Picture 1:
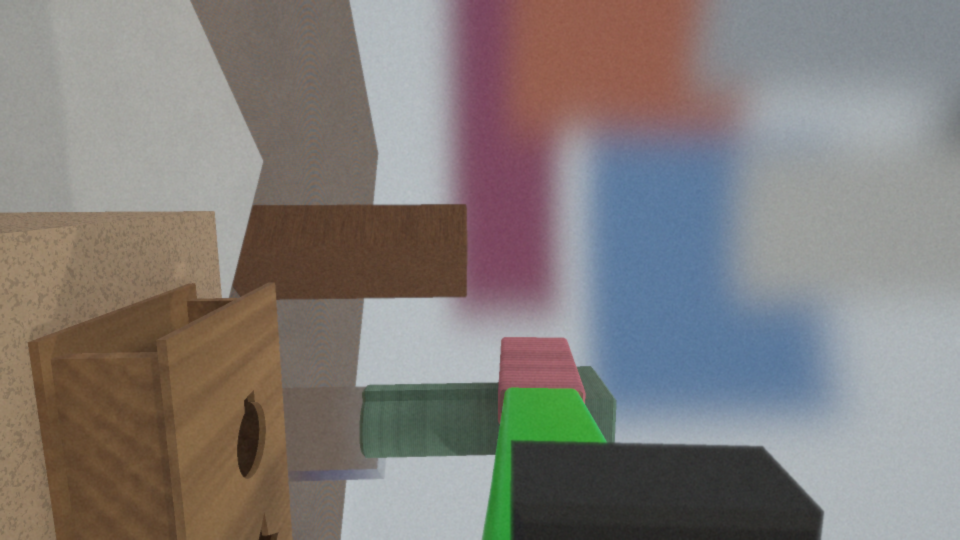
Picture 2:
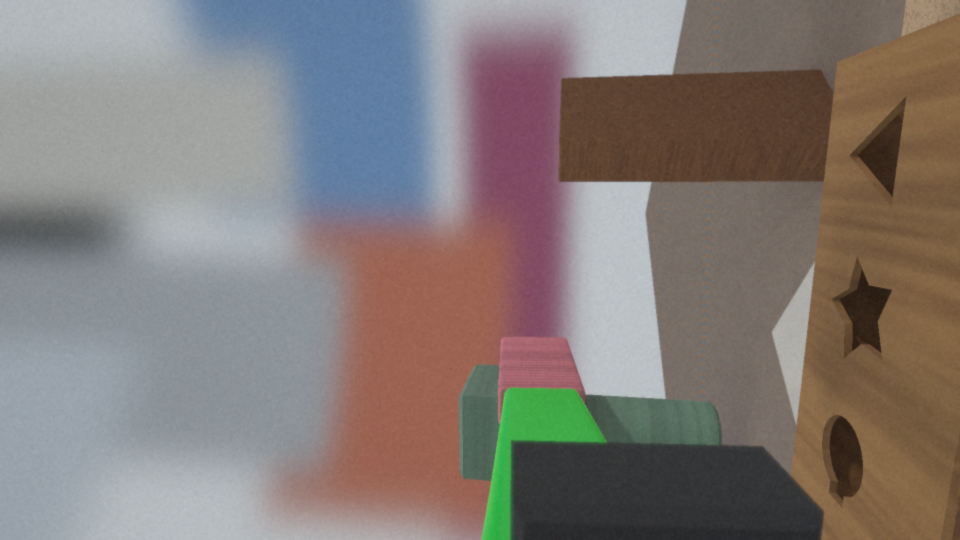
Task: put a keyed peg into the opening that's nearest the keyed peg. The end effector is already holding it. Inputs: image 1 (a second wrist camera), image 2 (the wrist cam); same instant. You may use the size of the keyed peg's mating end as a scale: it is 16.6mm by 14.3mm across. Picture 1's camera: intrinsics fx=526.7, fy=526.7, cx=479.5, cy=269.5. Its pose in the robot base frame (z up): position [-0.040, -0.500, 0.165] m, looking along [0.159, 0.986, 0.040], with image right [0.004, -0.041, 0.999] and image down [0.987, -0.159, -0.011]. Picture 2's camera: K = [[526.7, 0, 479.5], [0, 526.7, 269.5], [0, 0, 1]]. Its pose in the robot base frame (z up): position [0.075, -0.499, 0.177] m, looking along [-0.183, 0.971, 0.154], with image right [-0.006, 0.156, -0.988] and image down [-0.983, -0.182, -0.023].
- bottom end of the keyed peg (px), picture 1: x=364, y=426
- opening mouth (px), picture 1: x=252, y=439
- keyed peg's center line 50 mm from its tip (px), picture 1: x=575, y=421
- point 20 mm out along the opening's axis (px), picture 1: x=343, y=437
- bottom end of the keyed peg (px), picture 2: x=713, y=434
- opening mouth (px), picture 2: x=841, y=455
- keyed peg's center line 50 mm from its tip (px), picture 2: x=494, y=419
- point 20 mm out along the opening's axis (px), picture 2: x=739, y=448
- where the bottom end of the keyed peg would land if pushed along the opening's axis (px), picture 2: x=828, y=441
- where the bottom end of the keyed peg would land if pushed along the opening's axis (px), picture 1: x=261, y=428
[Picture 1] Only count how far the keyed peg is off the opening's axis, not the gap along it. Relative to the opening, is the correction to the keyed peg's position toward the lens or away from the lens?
Toward the lens
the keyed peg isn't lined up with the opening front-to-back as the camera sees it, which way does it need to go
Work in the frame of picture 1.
forward, toward the camera
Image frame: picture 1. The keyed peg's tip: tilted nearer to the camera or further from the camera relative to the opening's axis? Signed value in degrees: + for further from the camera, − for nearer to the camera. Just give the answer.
0
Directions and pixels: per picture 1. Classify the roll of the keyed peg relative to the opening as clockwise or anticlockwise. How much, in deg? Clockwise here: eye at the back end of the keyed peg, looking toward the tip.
anticlockwise, 1 deg
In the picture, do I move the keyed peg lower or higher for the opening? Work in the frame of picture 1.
Move it lower in the picture.
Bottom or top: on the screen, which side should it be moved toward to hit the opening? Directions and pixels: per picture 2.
bottom
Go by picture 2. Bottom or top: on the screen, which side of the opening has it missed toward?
top
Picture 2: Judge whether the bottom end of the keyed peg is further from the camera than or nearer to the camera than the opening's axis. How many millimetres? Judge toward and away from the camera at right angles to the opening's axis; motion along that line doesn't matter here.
further, 4.9 mm
